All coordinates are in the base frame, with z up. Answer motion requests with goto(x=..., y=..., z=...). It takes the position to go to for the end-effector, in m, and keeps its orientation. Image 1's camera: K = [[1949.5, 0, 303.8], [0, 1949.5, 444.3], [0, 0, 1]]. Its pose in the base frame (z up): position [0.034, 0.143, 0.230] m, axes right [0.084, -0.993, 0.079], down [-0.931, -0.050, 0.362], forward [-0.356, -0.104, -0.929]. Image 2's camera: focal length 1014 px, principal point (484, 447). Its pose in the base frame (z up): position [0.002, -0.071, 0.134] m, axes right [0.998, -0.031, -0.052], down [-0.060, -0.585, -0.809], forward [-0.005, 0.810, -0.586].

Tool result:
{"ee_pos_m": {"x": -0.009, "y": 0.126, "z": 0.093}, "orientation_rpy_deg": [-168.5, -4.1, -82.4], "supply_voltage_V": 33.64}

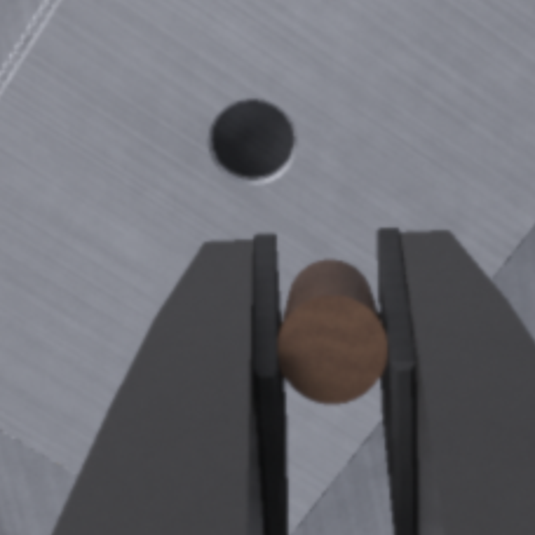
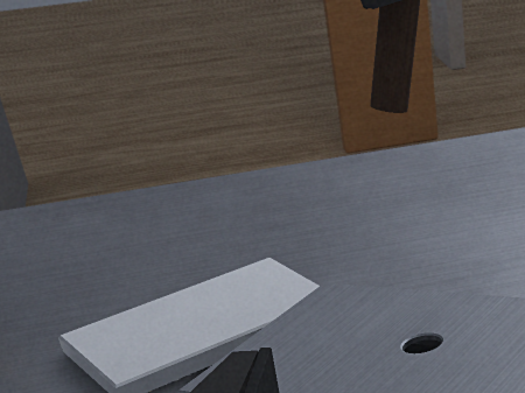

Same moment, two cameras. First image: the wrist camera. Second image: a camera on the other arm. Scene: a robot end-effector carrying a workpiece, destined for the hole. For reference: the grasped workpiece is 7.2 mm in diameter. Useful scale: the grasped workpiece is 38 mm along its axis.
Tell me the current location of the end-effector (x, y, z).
{"x": -0.009, "y": 0.126, "z": 0.093}

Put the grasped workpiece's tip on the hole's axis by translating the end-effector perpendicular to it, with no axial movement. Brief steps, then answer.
Now at {"x": -0.009, "y": 0.126, "z": 0.093}
Move by {"x": -0.004, "y": 0.007, "z": -0.001}
x: -0.009 - 0.004 = -0.013
y: 0.126 + 0.007 = 0.133
z: 0.093 - 0.001 = 0.092
=> goto(x=-0.013, y=0.133, z=0.092)

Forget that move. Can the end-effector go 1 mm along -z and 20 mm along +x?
goto(x=0.011, y=0.126, z=0.092)
